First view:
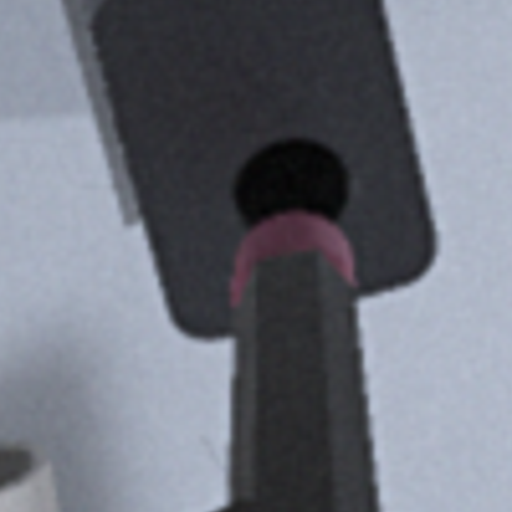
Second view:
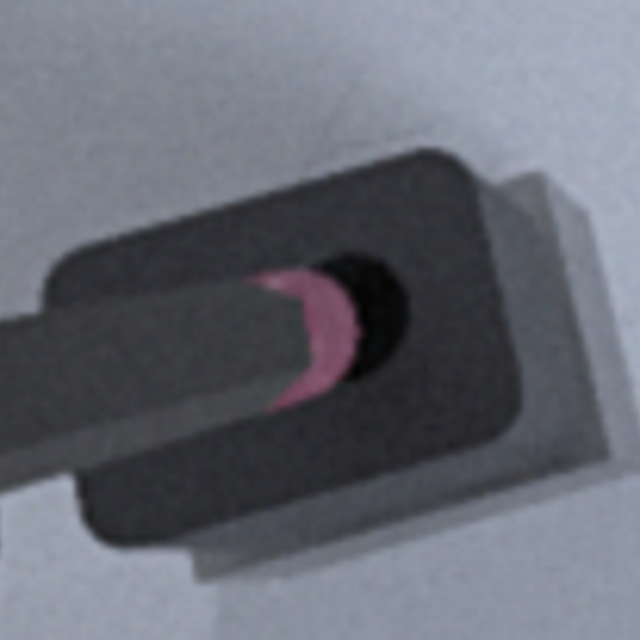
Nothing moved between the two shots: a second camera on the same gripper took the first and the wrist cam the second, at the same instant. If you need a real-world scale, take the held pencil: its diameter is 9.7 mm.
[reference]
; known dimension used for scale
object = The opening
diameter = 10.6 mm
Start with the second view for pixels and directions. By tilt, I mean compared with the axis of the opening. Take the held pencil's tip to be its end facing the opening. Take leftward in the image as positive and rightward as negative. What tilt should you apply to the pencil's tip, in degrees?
4°
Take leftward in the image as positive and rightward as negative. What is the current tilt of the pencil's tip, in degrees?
-4°
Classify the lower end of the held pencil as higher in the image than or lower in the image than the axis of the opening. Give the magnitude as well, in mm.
lower, 2.5 mm
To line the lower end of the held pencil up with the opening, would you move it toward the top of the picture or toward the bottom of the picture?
up
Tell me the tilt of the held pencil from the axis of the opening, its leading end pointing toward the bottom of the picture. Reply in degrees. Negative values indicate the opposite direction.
-8
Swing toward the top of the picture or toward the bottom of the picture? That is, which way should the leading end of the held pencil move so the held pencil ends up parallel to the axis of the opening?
down
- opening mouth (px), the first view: [293, 191]
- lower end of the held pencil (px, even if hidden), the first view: [293, 262]
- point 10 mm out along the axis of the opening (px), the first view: [310, 228]
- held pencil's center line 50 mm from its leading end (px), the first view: [301, 471]
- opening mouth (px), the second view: [342, 317]
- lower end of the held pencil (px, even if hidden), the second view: [297, 333]
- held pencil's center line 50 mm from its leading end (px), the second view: [45, 394]
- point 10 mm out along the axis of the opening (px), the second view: [317, 308]
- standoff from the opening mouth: 17.7 mm
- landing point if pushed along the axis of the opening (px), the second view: [344, 348]
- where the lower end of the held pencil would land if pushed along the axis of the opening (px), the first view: [265, 194]
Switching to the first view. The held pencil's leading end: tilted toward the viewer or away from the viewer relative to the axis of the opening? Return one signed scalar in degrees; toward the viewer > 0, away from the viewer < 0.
-7
